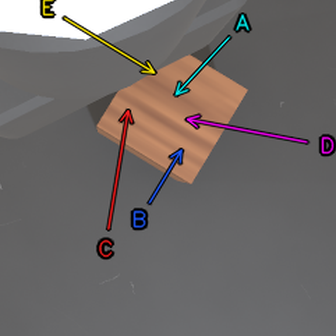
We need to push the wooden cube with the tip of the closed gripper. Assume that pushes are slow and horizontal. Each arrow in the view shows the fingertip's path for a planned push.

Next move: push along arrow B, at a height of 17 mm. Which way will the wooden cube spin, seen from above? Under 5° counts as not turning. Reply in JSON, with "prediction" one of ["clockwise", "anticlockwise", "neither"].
{"prediction": "anticlockwise"}

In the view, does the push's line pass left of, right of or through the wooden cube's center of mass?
Right of it

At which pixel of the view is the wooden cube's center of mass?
(166, 112)

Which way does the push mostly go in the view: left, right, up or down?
up
